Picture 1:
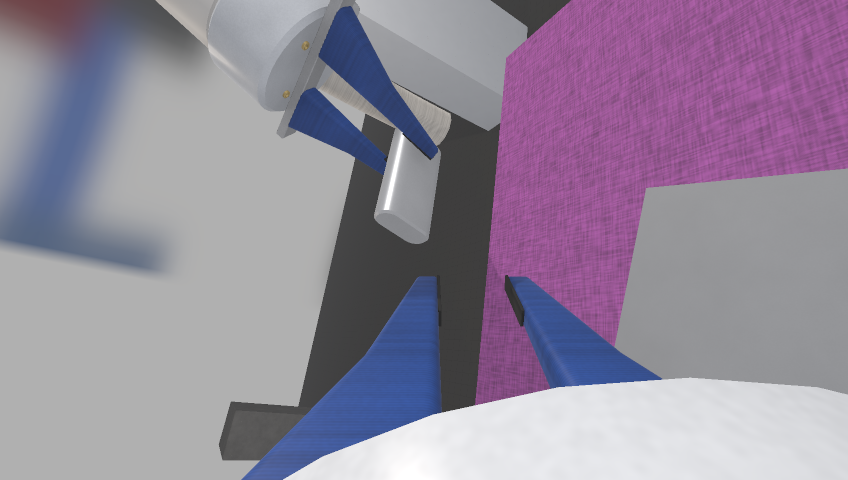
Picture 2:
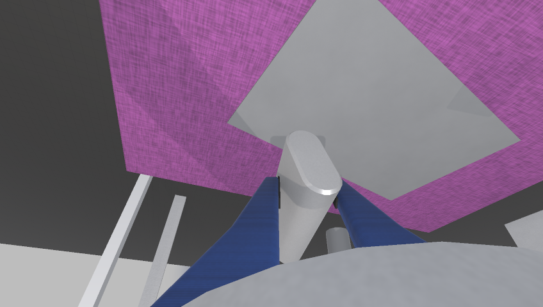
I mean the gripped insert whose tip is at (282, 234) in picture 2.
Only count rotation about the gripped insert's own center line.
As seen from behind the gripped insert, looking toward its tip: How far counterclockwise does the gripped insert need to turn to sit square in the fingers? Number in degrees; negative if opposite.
-16
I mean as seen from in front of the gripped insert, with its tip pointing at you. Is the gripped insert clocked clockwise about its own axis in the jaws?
Yes
